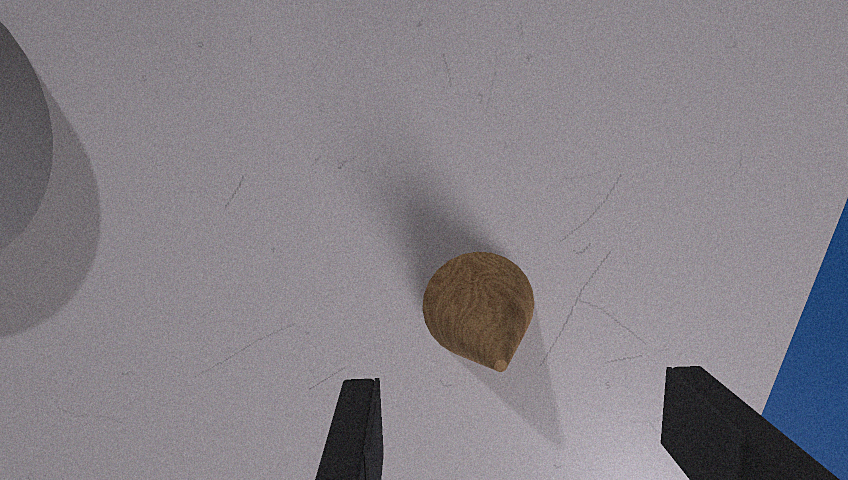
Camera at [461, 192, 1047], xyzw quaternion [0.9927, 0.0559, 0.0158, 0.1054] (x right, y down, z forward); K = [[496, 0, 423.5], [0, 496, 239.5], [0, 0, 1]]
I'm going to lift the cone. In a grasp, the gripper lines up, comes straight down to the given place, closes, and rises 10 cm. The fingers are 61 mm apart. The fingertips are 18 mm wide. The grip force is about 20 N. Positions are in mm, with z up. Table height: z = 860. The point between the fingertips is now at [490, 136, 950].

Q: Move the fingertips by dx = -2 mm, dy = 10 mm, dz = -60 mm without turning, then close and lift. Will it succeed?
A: No.

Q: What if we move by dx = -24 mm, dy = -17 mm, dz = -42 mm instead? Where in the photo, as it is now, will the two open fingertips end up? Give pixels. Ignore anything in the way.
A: [306, 381] and [506, 374]

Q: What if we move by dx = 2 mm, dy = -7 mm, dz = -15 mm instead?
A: [391, 407] and [636, 397]
